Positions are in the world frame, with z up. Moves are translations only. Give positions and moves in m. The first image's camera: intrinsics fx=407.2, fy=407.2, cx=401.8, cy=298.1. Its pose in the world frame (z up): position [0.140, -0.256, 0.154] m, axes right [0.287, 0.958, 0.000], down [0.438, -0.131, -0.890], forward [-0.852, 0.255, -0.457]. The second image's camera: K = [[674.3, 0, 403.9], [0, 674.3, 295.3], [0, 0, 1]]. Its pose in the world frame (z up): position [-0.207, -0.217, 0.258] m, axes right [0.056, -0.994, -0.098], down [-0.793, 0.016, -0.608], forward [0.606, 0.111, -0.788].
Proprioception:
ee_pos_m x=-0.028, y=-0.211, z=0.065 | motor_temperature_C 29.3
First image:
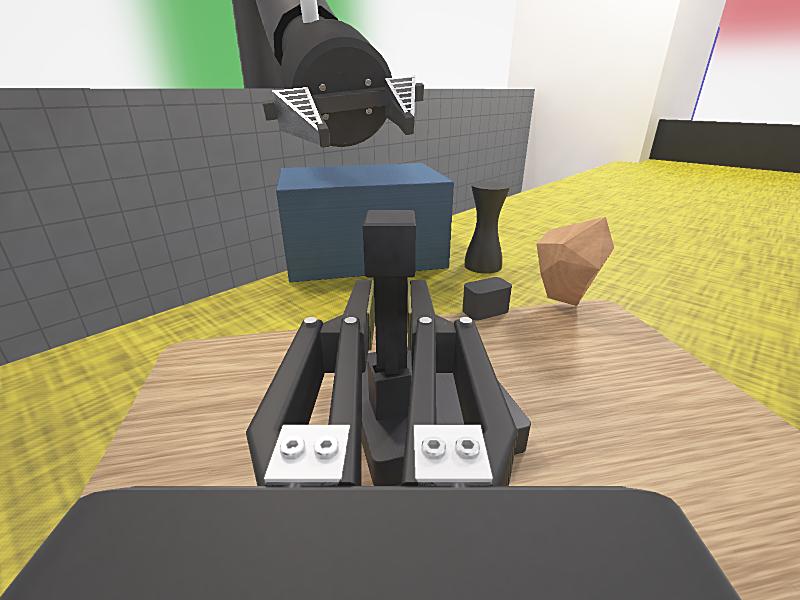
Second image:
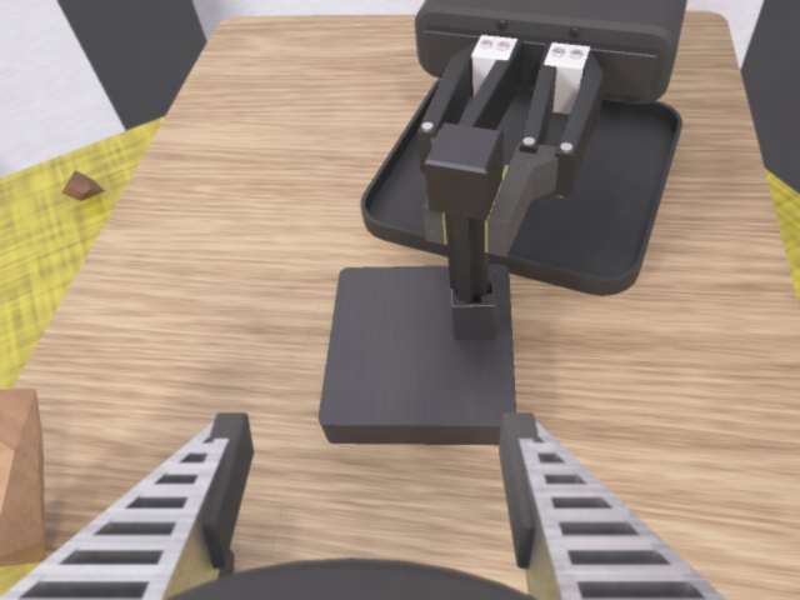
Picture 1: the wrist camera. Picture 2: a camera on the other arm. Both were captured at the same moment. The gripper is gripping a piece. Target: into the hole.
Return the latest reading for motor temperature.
29.3 C
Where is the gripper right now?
x=-0.028, y=-0.211, z=0.065
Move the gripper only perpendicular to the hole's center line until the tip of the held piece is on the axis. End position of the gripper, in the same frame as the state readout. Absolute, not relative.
x=-0.028, y=-0.213, z=0.065
